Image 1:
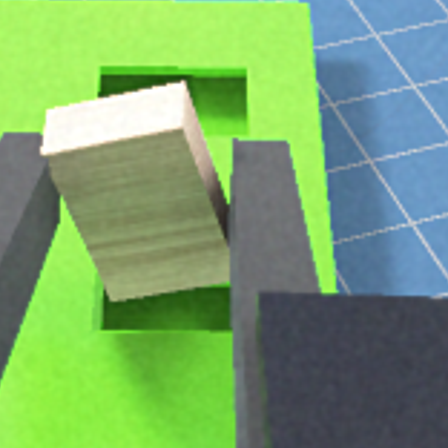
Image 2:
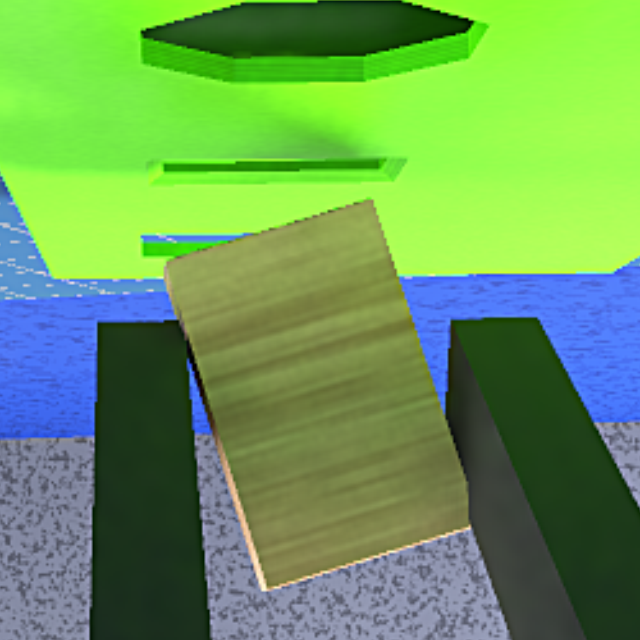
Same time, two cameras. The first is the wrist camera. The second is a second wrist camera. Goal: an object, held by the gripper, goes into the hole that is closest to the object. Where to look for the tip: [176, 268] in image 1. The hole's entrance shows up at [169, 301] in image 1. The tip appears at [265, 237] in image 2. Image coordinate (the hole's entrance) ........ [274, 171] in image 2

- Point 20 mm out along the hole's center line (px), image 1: [171, 180]
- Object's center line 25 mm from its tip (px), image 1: [113, 118]
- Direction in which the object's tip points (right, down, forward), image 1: [0.28, 0.65, 0.70]
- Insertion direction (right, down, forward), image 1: [-0.01, 0.70, 0.72]
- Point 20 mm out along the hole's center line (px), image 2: [278, 438]
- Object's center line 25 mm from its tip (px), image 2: [367, 557]
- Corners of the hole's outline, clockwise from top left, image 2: [162, 163], [392, 159], [380, 179], [163, 182]
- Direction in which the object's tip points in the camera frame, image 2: [-0.29, -0.95, 0.13]
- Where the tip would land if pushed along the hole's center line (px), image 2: [264, 173]
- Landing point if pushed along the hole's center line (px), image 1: [176, 296]

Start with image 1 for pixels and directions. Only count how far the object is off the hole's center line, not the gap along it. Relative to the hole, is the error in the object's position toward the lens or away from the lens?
Away from the lens

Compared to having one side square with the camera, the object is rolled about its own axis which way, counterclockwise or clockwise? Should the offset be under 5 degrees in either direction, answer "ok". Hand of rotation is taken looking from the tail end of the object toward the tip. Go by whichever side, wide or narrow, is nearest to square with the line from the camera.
Clockwise

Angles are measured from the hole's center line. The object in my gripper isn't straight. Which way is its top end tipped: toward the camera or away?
Toward the camera.

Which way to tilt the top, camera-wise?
Away from the camera.
